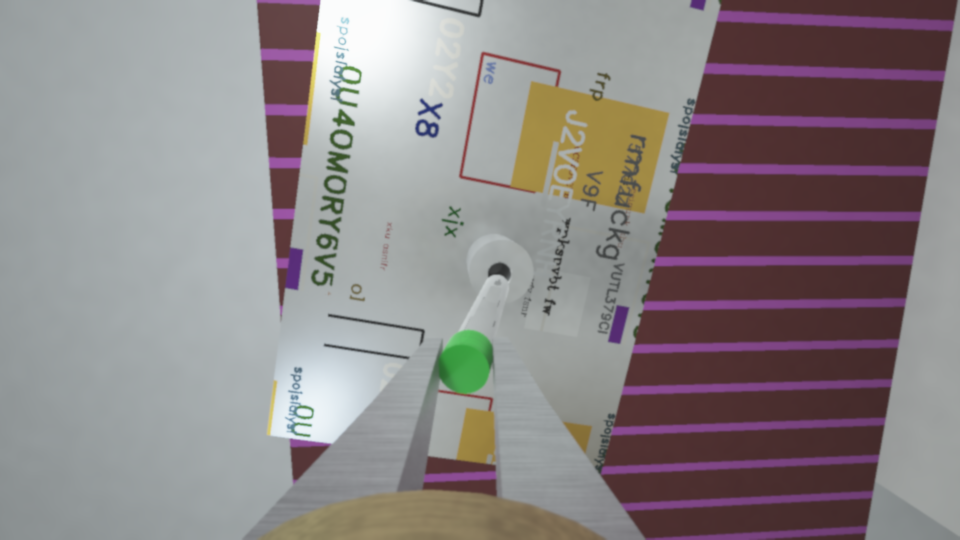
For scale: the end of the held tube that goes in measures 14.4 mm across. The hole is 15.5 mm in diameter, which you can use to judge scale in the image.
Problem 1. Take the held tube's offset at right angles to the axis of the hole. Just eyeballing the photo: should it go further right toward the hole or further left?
It should go further right.
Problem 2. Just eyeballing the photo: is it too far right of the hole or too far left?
It's too far left.
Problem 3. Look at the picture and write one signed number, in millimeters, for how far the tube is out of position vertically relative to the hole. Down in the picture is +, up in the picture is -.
+2 mm
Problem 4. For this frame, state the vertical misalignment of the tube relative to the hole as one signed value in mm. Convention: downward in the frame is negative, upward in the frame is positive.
-2 mm
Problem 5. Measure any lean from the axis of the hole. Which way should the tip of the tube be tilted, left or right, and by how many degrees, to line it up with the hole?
Left, 12 degrees
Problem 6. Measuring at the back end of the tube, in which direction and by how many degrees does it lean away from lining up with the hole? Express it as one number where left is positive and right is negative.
+12°
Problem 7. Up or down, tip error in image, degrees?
Up 3°
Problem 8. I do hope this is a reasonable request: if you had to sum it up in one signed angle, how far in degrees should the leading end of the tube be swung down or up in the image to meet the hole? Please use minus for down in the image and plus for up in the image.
-3°
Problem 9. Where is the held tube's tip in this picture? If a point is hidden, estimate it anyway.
(497, 286)
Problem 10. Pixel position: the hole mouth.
(499, 274)
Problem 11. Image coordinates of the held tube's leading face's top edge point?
(497, 275)
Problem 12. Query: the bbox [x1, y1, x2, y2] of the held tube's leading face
[486, 275, 507, 296]
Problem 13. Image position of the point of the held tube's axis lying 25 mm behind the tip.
(492, 297)
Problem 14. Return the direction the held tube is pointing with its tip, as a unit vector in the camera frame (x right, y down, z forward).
[0.13, -0.20, 0.97]
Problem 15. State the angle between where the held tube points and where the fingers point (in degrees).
9°
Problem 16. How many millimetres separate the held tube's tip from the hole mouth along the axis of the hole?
Hard to tell from nearly end-on: probably 5 to 33 mm. A look from the side would help.
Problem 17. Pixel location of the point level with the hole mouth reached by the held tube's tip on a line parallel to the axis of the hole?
(492, 278)
